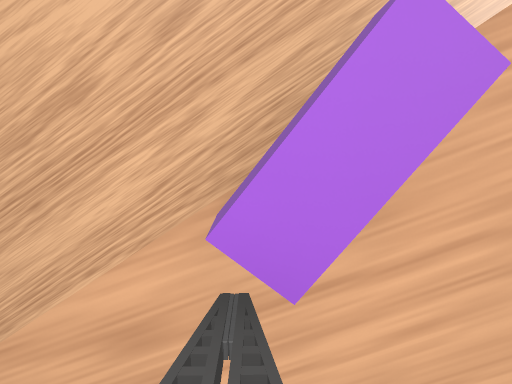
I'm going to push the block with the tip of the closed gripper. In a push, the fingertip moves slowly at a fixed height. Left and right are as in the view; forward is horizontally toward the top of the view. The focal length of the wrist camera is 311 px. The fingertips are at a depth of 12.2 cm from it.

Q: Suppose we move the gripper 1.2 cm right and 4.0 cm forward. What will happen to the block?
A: It slides, and turns clockwise by about 5° (seen from above).

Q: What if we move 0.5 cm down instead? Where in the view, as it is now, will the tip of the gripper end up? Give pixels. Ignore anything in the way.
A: (235, 294)

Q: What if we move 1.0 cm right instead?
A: (259, 300)
